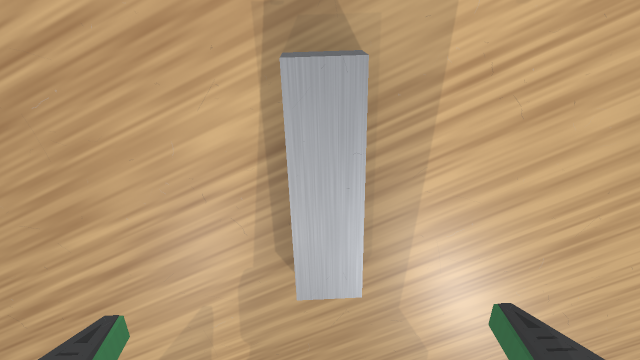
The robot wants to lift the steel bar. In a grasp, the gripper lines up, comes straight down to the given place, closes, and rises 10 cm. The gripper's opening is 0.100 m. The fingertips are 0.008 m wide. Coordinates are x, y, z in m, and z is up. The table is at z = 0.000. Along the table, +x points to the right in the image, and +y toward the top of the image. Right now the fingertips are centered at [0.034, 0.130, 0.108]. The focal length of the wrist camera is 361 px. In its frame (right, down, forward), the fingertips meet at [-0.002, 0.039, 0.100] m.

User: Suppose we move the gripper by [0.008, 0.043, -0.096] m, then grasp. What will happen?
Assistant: It swings in the fingers, since they grip too far from its center of mass.
